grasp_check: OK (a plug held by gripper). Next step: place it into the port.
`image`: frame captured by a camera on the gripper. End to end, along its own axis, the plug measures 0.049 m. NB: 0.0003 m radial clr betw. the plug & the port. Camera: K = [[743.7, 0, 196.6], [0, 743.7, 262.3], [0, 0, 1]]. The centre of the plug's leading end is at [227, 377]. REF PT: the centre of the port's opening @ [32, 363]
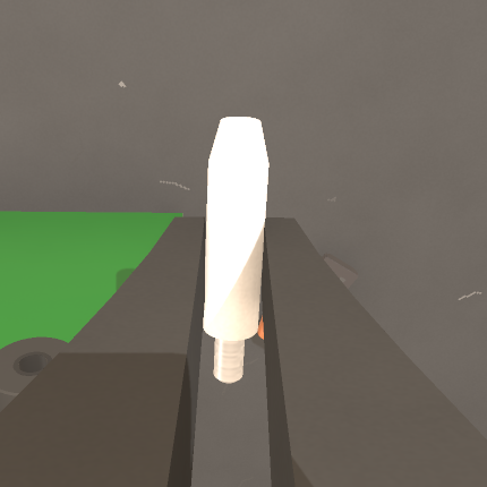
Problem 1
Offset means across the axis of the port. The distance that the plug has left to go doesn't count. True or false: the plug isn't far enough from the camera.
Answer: True
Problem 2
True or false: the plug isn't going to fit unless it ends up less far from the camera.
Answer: False
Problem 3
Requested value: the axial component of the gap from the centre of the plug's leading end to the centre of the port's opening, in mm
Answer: 4.8 mm
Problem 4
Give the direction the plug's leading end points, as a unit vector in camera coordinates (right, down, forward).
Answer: [-0.02, 0.91, 0.41]
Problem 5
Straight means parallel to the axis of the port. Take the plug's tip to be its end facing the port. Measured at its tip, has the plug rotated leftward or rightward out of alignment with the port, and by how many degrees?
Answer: Leftward, 3°
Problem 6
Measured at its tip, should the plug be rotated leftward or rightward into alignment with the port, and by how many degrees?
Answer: Rightward, 3°
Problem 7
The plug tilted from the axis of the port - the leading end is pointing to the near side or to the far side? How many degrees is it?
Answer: Near side, 5°
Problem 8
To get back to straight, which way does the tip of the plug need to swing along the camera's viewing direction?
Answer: Away from the camera
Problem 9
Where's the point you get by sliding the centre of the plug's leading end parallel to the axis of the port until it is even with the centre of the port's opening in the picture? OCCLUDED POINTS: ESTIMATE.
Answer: [227, 397]
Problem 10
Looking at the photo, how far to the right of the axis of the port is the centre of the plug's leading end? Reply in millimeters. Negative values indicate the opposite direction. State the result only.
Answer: 38.0
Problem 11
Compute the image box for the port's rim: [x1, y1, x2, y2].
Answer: [18, 354, 47, 372]
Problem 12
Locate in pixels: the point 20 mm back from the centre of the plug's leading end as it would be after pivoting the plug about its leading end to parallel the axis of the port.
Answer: [228, 287]
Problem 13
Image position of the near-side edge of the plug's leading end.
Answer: [229, 383]
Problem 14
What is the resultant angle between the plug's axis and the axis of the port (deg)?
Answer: 6°
